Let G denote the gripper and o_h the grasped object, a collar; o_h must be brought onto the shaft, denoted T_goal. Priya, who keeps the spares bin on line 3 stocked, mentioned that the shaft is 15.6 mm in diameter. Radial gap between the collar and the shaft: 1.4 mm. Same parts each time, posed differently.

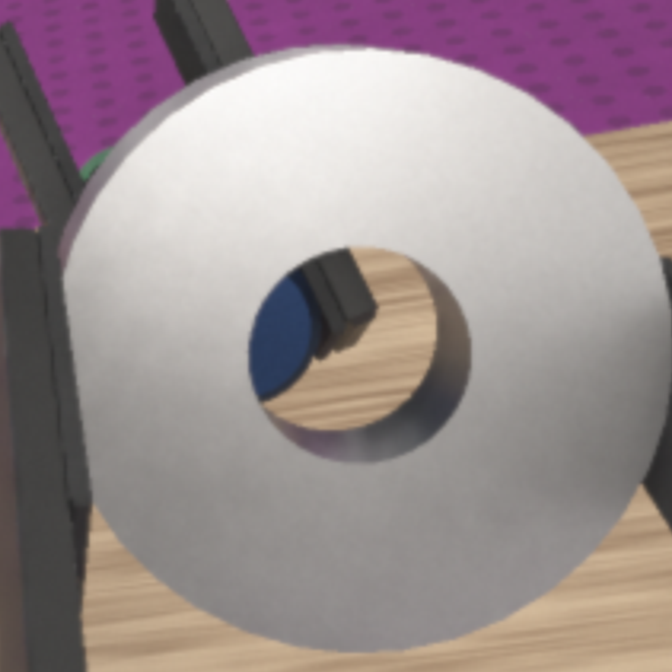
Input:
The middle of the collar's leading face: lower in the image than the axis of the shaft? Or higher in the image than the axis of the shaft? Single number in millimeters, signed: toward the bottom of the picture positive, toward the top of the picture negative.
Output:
-1.5
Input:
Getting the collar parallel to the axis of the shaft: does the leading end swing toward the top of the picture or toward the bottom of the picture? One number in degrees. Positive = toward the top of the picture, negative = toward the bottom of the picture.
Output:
0.1
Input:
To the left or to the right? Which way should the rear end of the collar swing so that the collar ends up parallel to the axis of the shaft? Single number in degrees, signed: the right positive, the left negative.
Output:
1.2
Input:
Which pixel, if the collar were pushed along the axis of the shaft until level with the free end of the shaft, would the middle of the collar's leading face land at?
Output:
(313, 313)

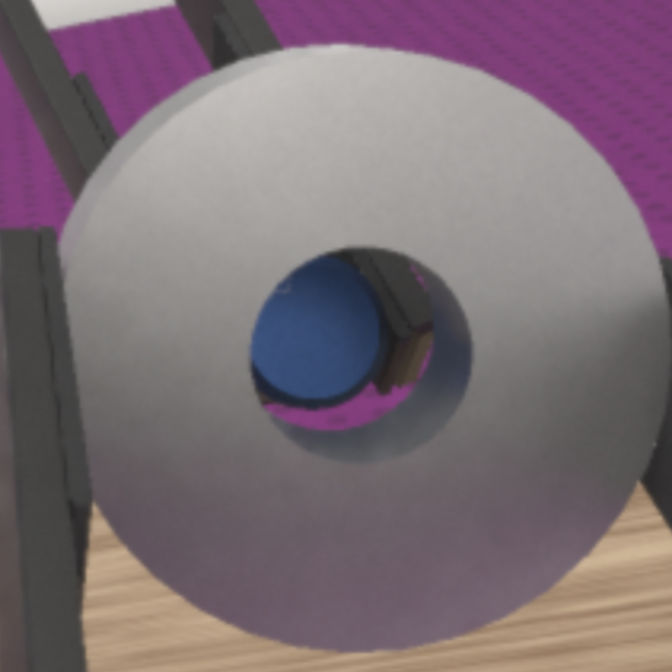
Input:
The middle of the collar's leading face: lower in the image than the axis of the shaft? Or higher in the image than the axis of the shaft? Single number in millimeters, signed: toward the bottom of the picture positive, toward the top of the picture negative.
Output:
-0.4
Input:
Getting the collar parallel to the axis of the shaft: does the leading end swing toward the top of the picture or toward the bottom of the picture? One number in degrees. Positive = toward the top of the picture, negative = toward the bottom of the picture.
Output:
-10.7
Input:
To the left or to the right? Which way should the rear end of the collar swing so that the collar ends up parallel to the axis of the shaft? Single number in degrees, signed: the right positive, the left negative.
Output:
0.1
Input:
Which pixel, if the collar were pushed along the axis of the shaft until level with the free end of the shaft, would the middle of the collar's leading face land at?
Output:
(288, 327)

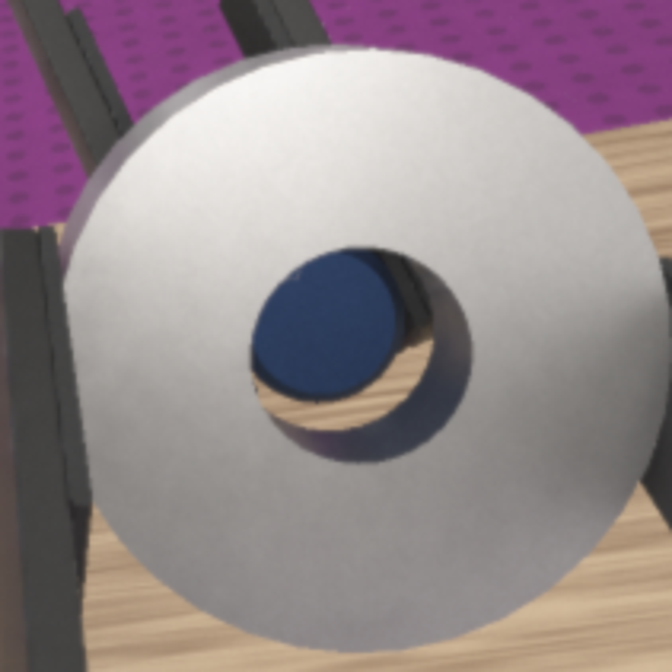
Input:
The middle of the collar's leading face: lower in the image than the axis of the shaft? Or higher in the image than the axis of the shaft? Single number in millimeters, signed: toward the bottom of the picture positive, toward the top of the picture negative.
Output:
0.0
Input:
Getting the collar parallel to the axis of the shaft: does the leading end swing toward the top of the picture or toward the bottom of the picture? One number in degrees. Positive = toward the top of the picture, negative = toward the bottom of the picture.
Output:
0.0
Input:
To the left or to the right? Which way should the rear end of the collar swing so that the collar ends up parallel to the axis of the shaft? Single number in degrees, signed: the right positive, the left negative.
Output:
0.0
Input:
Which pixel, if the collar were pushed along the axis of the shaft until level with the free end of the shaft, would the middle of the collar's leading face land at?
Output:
(322, 322)

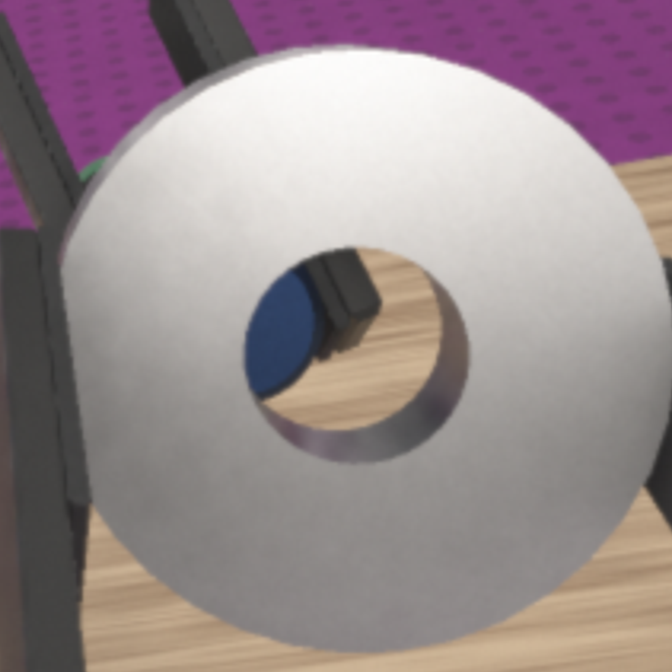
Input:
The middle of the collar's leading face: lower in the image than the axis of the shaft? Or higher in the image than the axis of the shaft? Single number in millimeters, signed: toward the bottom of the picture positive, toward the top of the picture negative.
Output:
0.1
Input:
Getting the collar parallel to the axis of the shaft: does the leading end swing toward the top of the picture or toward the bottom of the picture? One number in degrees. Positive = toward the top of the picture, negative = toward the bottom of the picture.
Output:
-1.8
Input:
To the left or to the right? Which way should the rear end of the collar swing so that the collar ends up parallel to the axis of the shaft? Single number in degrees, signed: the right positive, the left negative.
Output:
4.5
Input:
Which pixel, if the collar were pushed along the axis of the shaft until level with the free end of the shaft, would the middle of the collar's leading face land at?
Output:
(329, 325)

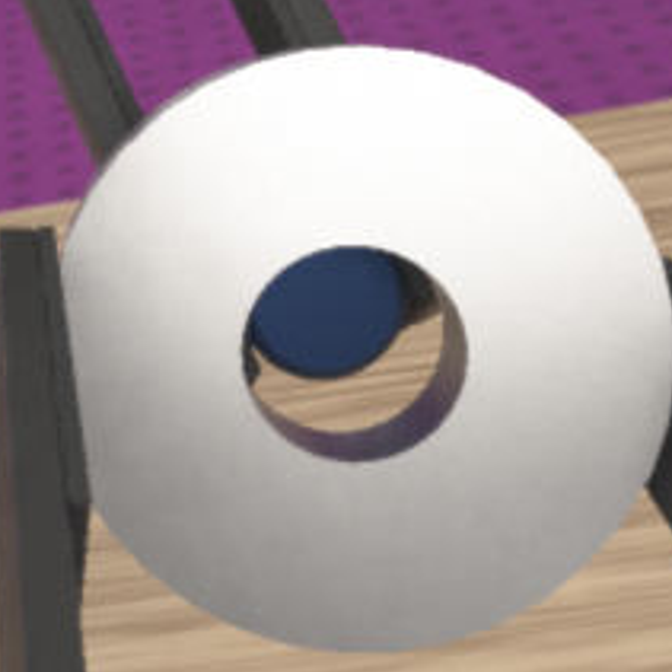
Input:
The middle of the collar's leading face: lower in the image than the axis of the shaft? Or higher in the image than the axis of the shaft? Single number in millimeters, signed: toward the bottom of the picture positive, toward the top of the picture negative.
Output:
2.1
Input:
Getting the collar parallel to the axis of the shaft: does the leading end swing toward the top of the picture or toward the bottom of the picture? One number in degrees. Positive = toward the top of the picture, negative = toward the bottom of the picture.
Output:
1.6
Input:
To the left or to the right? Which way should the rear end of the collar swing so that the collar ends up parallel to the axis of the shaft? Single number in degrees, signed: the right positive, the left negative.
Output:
6.0
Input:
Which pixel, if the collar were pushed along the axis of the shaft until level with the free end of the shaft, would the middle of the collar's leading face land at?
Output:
(328, 322)

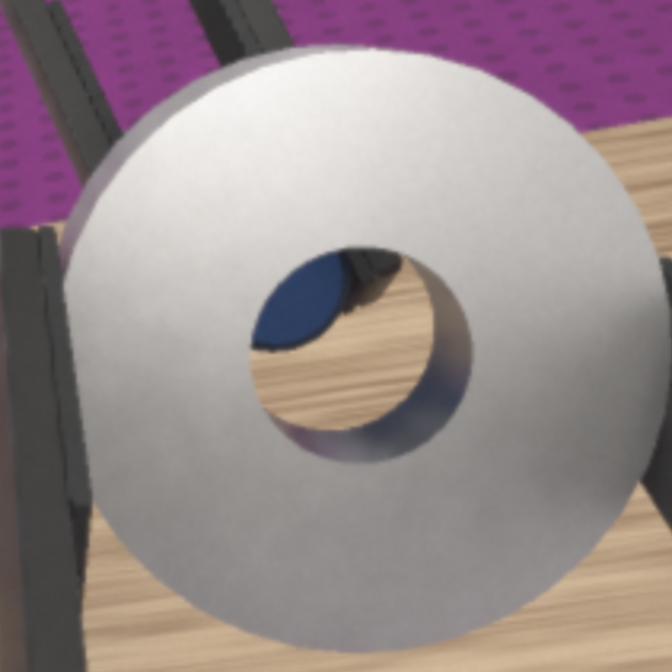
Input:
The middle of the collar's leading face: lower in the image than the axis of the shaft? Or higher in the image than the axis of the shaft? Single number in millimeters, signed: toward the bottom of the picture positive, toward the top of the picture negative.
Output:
0.9
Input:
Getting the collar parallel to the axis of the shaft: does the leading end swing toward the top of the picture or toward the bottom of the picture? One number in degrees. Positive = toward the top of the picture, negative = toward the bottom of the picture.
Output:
-0.4
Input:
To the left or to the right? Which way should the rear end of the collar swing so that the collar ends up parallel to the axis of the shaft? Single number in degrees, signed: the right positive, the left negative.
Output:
0.2
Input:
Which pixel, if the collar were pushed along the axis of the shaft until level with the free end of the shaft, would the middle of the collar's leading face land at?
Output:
(279, 288)

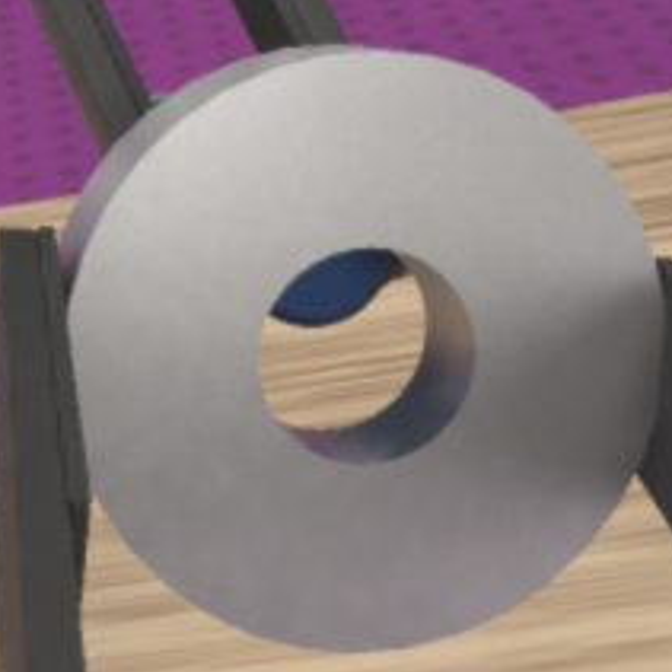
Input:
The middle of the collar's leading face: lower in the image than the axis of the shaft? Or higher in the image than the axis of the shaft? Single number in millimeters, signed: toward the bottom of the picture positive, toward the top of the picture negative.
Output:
5.0
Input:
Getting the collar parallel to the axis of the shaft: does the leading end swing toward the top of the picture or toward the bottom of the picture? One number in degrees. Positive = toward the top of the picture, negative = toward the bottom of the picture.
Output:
-0.4
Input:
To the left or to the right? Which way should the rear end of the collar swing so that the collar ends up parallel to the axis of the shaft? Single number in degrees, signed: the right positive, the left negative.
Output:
-3.6
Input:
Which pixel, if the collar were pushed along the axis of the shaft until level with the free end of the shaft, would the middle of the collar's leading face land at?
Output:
(291, 302)
